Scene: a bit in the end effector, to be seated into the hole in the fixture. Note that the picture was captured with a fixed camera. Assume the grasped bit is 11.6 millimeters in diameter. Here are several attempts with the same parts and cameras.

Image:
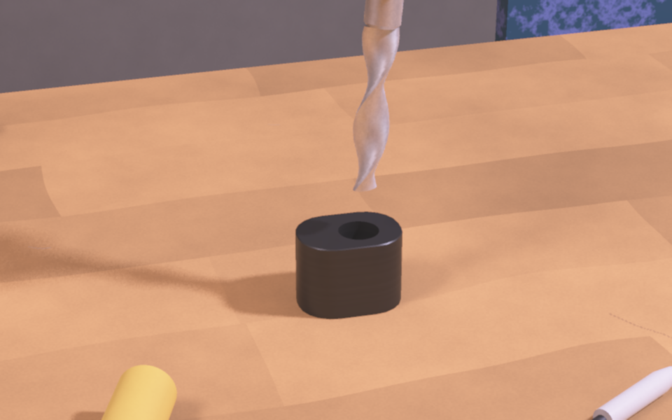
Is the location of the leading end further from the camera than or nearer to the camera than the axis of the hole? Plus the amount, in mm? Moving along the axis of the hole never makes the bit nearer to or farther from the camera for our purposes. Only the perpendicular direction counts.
1 mm nearer
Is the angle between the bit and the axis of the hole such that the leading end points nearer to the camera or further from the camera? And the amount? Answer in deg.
8° nearer
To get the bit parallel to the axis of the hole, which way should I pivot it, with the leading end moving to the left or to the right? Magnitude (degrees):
5° right
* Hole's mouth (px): (358, 230)

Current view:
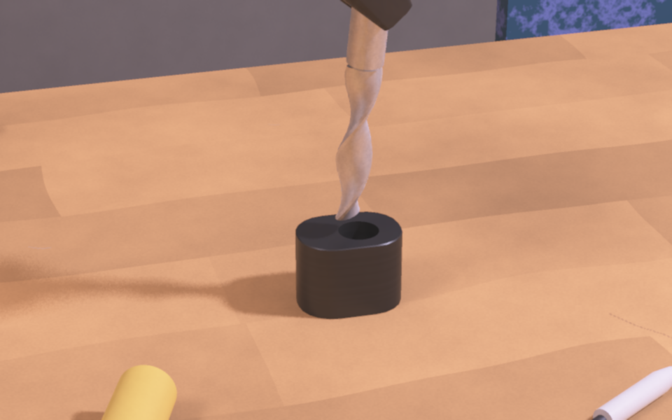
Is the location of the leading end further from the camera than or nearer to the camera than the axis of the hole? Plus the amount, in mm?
2 mm nearer
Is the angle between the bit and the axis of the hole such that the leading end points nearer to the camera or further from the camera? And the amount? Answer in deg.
4° further
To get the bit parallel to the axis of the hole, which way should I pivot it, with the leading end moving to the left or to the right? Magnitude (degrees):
5° right
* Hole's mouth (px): (358, 230)

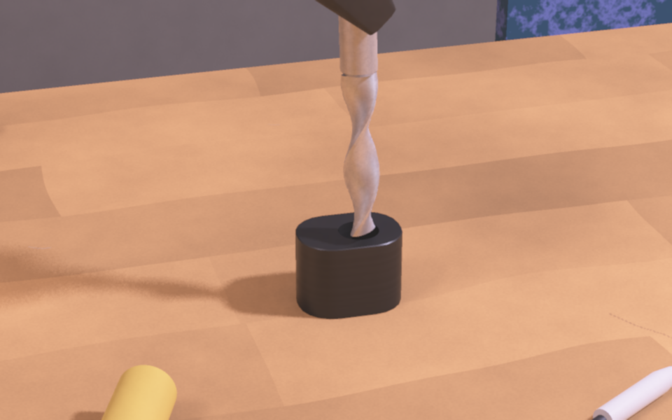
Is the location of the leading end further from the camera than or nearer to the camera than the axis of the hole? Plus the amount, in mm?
6 mm nearer
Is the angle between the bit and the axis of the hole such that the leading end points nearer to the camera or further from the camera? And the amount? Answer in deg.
5° nearer
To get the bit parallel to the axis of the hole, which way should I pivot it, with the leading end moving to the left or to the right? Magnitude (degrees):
2° left
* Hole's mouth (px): (358, 230)
